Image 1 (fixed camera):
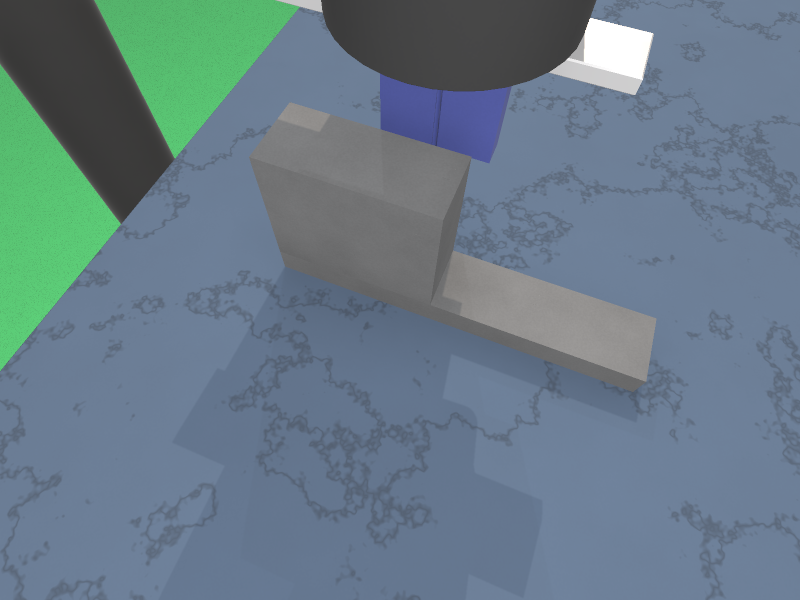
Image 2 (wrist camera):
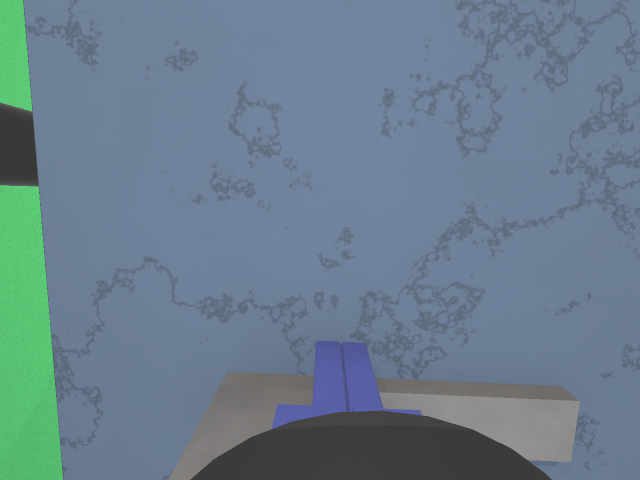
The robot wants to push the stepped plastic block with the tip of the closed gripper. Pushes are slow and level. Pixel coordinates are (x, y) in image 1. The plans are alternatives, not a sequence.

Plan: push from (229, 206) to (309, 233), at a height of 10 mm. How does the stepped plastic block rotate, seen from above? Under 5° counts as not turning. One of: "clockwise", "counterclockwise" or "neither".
neither

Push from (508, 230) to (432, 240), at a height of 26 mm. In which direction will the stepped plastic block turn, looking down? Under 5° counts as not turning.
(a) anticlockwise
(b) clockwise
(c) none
c

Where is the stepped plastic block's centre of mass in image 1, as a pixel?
(398, 238)
